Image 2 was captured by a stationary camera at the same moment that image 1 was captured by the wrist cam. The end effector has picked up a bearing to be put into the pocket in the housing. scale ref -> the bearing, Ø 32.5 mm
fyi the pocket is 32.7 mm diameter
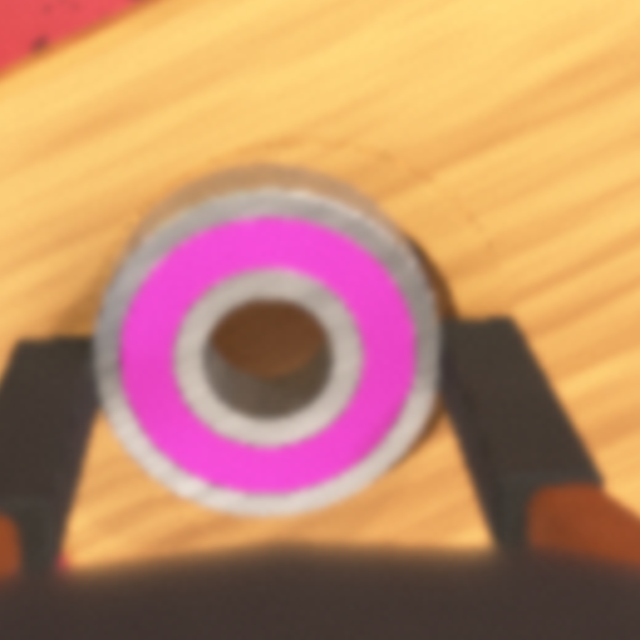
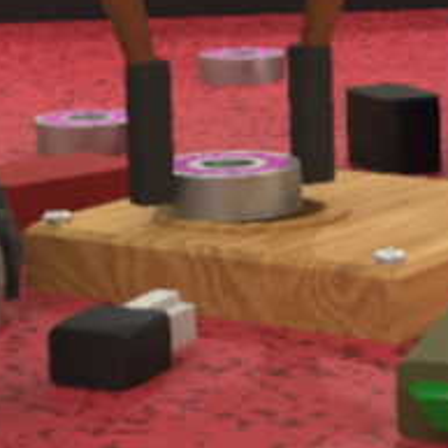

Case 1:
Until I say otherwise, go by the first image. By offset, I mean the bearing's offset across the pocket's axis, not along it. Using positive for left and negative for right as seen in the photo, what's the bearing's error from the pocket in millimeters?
+3.4 mm
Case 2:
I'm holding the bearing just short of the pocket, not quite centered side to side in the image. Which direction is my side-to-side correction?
Rightward.
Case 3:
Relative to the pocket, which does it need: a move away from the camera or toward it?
away
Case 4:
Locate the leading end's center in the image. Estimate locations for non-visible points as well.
(266, 318)
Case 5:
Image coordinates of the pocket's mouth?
(302, 352)
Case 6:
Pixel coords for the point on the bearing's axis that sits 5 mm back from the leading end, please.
(267, 338)
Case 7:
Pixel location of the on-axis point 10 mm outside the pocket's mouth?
(307, 396)
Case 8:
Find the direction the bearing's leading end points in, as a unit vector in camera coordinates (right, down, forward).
[-0.04, -0.21, 0.98]
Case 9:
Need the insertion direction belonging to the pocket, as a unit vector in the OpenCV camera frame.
[-0.04, -0.21, 0.98]
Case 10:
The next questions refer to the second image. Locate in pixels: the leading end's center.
(228, 207)
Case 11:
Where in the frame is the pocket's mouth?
(251, 208)
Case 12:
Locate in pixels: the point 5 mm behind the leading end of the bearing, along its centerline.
(228, 184)
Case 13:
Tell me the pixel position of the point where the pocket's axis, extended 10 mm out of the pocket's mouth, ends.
(250, 163)
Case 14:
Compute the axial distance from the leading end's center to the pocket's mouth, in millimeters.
0.1 mm
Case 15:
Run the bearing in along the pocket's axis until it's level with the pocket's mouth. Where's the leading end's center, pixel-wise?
(228, 208)
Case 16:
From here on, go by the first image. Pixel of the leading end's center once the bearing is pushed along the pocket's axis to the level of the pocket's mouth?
(266, 318)
